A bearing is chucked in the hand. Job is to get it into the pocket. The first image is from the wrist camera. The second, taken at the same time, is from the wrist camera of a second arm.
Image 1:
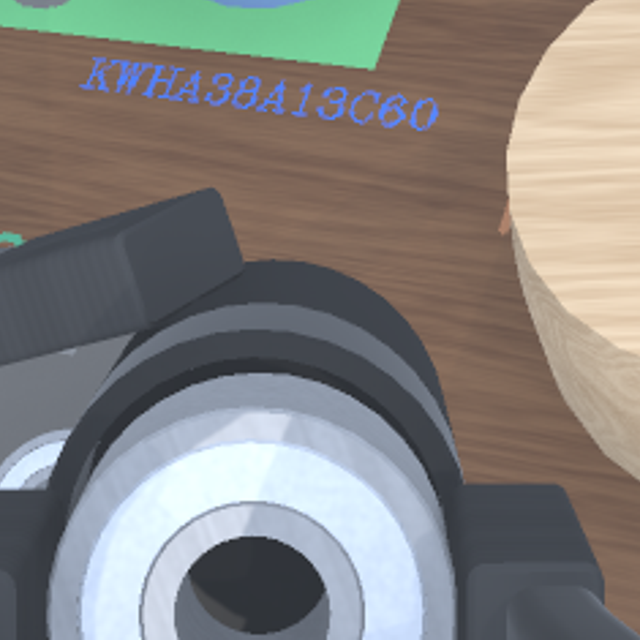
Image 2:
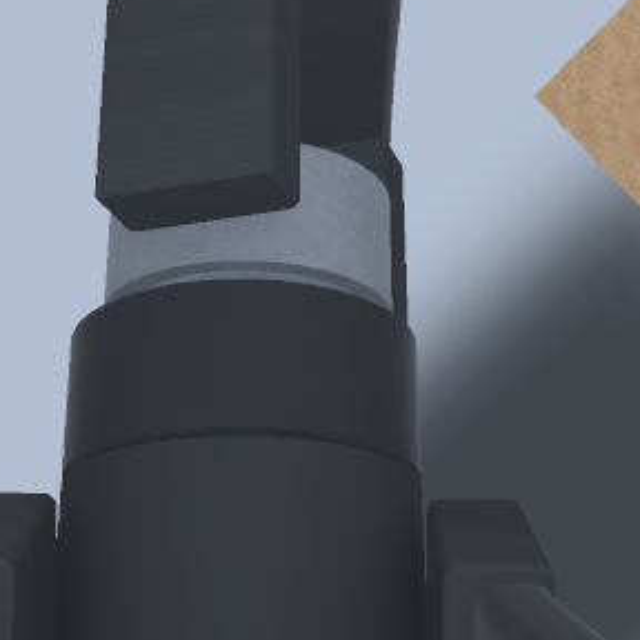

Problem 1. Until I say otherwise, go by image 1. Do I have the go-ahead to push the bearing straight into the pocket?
Yes. It's lined up and straight, so guide it straight in.
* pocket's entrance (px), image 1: [255, 549]
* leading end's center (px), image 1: [259, 562]
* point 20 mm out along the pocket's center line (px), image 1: [242, 626]
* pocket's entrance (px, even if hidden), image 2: [244, 344]
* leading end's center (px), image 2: [248, 318]
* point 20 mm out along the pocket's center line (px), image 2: [247, 168]
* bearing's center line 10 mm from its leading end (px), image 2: [250, 230]
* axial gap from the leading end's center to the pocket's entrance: 2.9 mm
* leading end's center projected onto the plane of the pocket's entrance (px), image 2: [247, 345]
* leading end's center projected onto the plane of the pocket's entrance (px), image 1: [260, 552]
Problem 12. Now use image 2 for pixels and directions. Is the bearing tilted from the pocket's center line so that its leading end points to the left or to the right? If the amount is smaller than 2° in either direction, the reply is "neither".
neither
